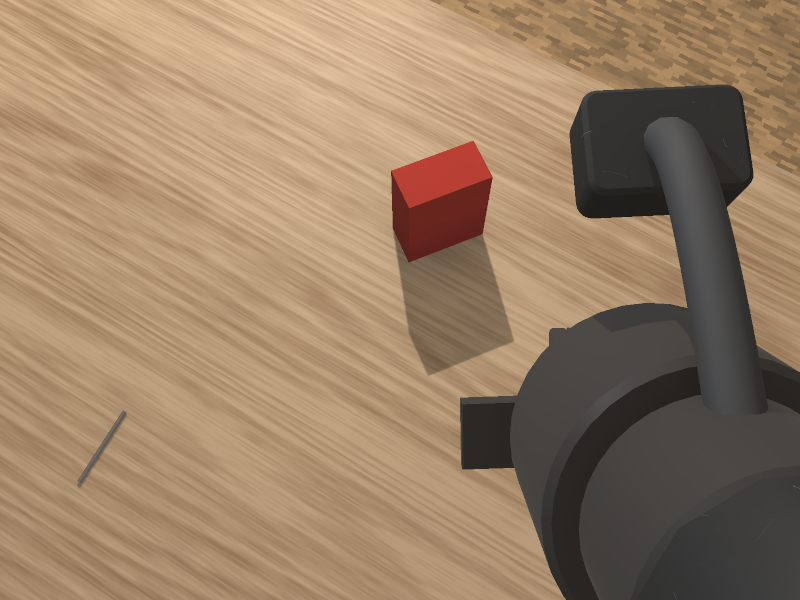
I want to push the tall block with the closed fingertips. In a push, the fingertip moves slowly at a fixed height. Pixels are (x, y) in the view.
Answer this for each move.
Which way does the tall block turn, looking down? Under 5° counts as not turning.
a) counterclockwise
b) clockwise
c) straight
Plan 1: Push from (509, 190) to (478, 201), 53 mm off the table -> b
